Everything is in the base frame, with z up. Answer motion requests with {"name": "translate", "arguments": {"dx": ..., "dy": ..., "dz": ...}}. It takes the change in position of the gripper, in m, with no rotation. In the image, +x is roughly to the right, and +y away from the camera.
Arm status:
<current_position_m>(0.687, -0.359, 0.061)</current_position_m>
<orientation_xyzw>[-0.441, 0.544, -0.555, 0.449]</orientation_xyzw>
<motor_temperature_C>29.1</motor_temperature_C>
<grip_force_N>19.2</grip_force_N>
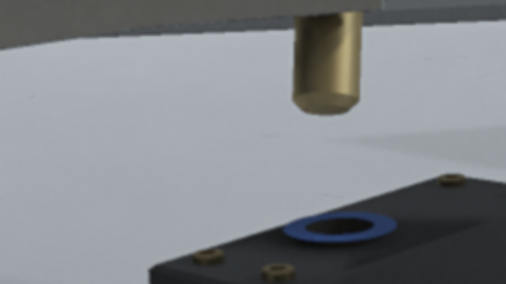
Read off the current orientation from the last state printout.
[-0.441, 0.544, -0.555, 0.449]
